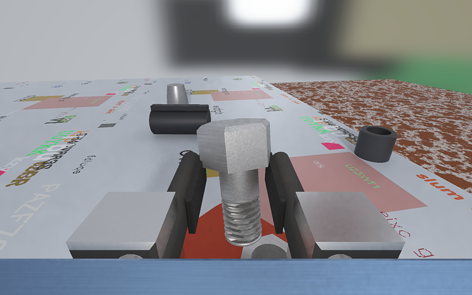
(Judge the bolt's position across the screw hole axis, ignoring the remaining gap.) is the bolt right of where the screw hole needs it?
no
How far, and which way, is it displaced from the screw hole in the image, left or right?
12.0 mm left
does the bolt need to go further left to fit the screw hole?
no
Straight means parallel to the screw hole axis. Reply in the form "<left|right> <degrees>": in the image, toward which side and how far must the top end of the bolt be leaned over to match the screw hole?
right 6
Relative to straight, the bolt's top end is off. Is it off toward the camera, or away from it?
away
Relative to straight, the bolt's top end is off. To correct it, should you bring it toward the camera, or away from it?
toward
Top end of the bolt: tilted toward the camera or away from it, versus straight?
Away
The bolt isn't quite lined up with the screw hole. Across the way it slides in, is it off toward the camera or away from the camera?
away
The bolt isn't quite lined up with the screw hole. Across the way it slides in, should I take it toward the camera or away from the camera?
toward
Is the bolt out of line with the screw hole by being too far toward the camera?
No
